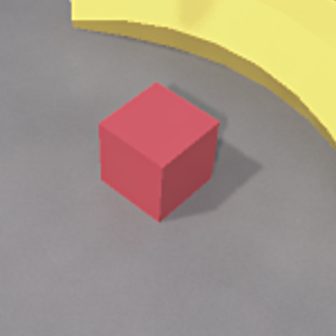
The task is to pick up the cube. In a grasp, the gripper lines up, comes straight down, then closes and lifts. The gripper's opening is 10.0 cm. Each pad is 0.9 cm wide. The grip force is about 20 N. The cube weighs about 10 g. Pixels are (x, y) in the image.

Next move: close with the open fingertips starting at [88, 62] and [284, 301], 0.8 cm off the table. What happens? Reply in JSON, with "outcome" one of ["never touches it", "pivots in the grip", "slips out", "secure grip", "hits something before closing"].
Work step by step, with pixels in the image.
Way in: clear.
The fingers overlap it by 1.5 cm from their tips.
Width at the pads: 2.4 cm
Once gripped, the pads press on it about 10° from head-on.
Weight: about 10 g
Center of mass: [157, 152], 0.3 cm horizontally from the middle of where it's gripped
The pads can hold that.
Answer: {"outcome": "secure grip"}
